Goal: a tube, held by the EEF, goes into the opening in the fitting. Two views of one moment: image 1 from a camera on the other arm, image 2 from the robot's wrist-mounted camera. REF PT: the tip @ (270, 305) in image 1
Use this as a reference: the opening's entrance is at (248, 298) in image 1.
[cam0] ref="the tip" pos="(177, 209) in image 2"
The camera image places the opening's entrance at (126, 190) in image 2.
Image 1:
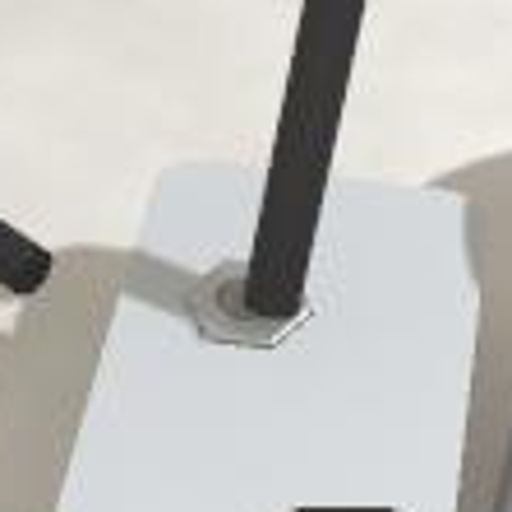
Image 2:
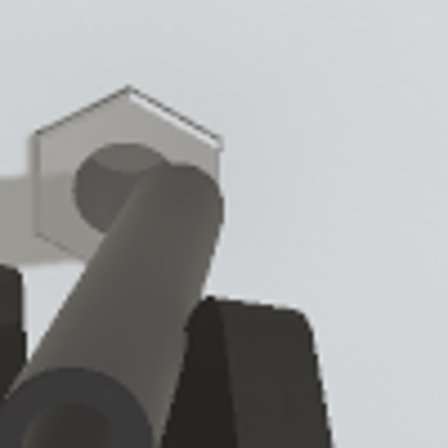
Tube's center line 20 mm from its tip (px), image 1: (302, 152)
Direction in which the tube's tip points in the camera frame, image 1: [-0.21, 0.91, 0.35]
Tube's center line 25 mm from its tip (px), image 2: (157, 254)
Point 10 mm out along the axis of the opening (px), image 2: (124, 250)
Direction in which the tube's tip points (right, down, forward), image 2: [0.00, -0.09, 1.00]
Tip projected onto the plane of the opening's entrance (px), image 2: (177, 199)
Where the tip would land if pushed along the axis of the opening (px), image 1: (269, 315)
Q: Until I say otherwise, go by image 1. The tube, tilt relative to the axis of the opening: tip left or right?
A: Left
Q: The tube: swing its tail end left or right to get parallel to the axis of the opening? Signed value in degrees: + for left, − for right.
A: 8.4
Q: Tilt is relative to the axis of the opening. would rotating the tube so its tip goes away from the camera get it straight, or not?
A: yes
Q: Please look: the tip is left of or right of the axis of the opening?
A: Right
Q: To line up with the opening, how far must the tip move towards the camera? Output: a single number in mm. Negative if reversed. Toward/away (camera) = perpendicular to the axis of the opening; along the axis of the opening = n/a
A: -2.8
